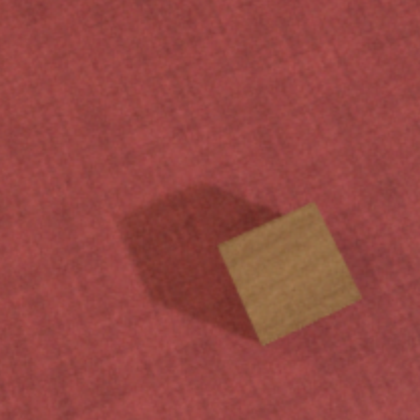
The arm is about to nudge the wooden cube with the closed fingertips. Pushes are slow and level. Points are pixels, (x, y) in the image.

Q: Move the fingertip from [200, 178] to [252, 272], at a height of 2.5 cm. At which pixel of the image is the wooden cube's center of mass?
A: [287, 277]

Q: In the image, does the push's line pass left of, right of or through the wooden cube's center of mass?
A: Left of it

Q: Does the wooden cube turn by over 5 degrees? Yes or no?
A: Yes
